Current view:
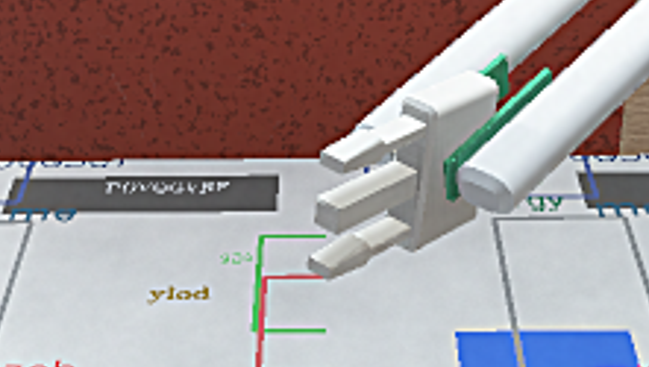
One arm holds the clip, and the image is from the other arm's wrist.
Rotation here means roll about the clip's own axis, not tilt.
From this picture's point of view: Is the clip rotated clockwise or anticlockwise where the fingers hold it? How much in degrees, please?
3° clockwise
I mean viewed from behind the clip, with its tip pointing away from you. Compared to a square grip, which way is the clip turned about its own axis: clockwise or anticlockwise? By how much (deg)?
3° anticlockwise
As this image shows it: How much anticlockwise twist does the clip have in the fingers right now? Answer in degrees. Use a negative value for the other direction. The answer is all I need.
-3
